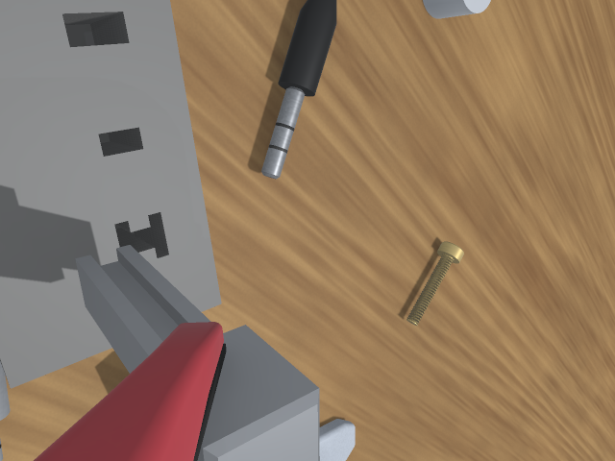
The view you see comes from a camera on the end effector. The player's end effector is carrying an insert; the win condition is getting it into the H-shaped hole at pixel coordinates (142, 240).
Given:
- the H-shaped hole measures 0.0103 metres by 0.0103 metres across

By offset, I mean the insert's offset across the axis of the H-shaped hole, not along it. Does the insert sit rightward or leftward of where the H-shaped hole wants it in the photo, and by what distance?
Leftward, 11.2 mm
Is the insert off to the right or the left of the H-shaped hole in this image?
The left
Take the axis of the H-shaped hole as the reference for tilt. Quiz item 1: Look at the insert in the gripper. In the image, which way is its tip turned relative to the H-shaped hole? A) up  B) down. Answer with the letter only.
A
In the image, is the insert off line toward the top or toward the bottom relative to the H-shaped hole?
Toward the bottom
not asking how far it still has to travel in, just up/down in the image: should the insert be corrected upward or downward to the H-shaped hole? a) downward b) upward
b
